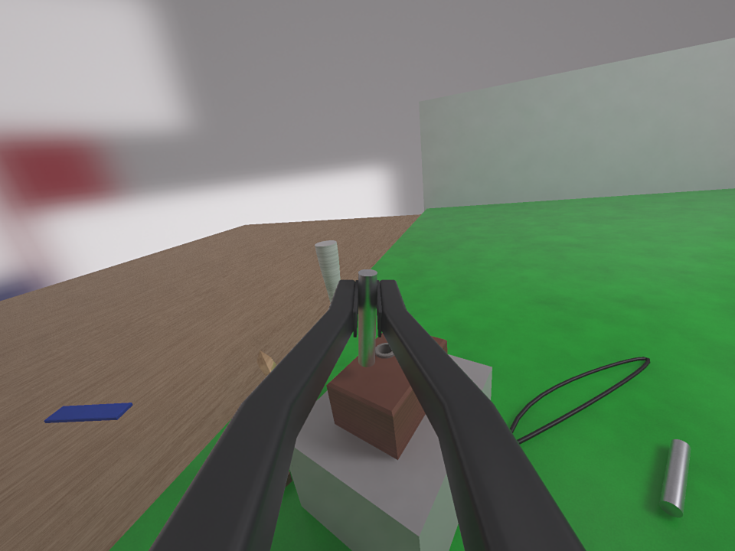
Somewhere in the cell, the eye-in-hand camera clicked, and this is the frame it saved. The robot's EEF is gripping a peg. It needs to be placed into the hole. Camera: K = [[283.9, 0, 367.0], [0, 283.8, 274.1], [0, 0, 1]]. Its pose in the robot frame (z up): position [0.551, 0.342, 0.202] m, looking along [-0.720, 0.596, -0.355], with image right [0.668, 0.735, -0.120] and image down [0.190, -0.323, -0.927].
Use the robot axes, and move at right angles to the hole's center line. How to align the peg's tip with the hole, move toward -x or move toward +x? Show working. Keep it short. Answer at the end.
Move to the right ≈ 11.8 mm, along [0.63, 0.77, 0.00]
Move further from the camera ≈ 18.6 mm, along [-0.77, 0.63, 0.00]
x: 11.8 × 0.63 + 18.6 × -0.77 = -6.9 mm
So: -x
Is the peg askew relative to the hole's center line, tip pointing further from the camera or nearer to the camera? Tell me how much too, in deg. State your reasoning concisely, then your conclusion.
Tip at (366, 361)
50 mm back along its center line: (367, 277)
If it were straight, that would be at (354, 277)
The difference has a component of 1.3 px nearer to the camera
At about 0.75 px/mm, that's 1.3 / 0.75 = 1.7 mm
Its top leans asin(1.7 / 50) = 2° that way, so its tip points further from the camera
So: 2° further
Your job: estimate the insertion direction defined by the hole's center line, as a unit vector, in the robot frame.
[0.00, 0.00, -1.00]
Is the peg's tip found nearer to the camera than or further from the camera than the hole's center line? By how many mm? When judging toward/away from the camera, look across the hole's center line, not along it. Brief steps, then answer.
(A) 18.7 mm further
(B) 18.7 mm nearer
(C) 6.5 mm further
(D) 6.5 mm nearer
Tip at (366, 361), hole at (385, 348)
Gap along the axis ≈ 6.9 mm
Pushed straight in, it lands at (368, 371)
Its miss has a component of 20.2 px nearer to the camera
Scale that way ≈ 1.08 px/mm
Offset = 20.2 / 1.08 = 18.7 mm
So: B
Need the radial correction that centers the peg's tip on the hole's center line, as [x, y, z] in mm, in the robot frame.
[-6.9, 21.0, 0.0]
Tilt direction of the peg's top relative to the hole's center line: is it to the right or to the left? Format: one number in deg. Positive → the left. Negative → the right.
-7
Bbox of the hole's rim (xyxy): [378, 344, 393, 353]
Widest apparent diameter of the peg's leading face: 17 px
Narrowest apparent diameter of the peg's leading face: 11 px
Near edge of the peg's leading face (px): (367, 367)
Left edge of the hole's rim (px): (378, 349)
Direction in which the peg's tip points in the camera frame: [-0.01, 0.92, 0.38]
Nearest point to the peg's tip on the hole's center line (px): (384, 339)
